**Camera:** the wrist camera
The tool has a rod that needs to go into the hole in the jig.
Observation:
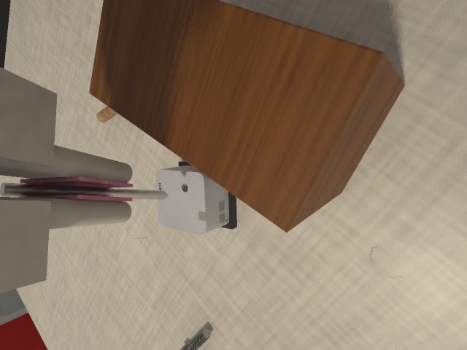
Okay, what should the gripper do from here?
Tilt the rod's rear end 13° down in the image, pivoting on its leading end. Shift the rod 1.4 mm up in the image and 2.2 mm away from the camera. Then slide it straight in.
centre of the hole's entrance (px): (184, 187)
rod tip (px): (167, 195)
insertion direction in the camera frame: [0.57, -0.14, 0.81]
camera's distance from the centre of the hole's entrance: 14.6 cm
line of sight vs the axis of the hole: 46°
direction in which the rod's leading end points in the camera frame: [0.60, 0.09, 0.80]
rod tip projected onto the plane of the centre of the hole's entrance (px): (188, 189)
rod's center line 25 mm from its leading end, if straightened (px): (118, 208)
